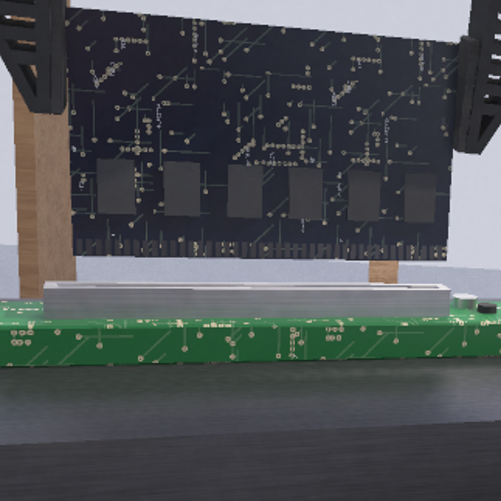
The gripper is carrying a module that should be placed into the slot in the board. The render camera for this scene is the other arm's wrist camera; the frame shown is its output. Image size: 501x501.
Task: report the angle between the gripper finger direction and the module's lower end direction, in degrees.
9
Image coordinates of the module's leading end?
(270, 258)
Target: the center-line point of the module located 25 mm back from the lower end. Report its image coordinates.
(272, 153)
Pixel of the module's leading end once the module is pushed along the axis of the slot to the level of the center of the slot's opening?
(270, 285)
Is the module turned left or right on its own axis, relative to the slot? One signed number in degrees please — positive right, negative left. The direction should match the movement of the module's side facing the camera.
-2
